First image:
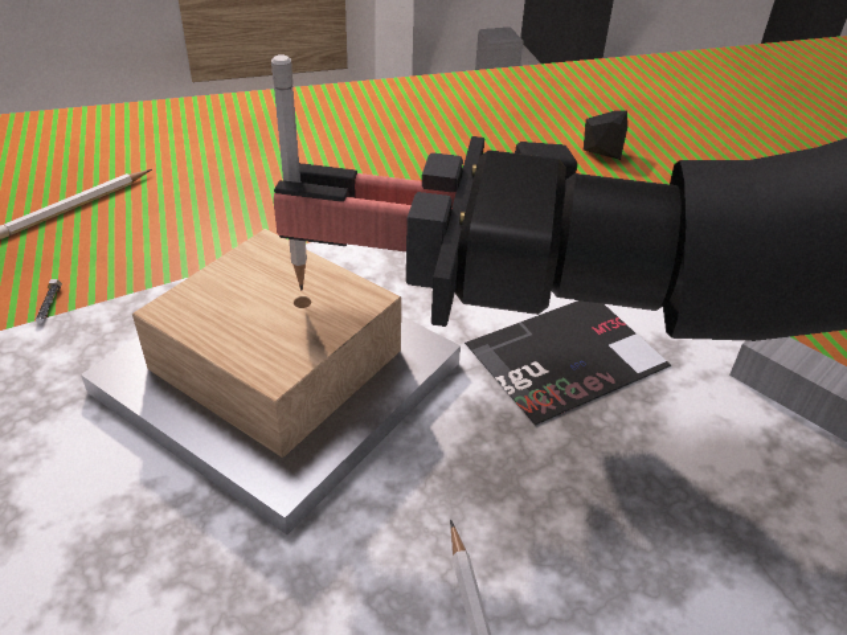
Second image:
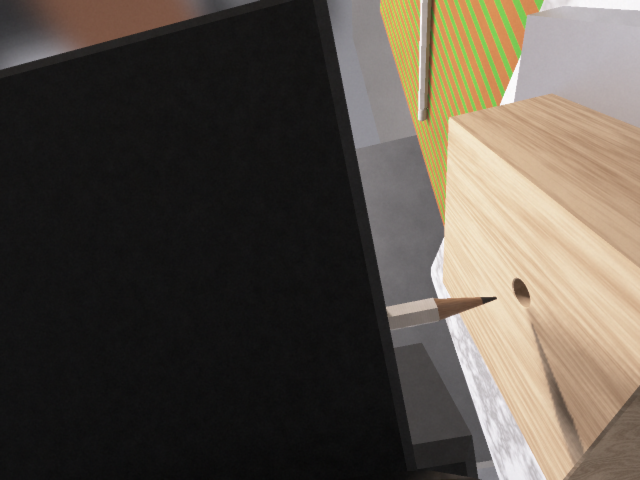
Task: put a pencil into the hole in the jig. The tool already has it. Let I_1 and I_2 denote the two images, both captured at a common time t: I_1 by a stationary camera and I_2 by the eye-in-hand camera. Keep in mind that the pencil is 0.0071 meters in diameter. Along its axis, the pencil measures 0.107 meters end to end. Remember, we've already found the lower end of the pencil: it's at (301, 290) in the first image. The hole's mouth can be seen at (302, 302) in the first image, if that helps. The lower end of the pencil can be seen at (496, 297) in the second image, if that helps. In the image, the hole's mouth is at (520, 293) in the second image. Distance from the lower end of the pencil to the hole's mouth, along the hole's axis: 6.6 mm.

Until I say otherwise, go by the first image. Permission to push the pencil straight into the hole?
Yes. It's lined up and straight, so guide it straight in.
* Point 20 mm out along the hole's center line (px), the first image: (299, 266)
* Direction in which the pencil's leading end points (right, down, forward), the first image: [-0.03, 0.75, 0.66]
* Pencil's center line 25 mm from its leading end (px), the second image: (404, 315)
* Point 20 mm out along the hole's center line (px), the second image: (446, 307)
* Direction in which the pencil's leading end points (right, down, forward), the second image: [0.98, -0.21, -0.07]
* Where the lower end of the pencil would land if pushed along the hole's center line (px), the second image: (521, 293)
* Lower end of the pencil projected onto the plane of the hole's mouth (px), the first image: (302, 302)
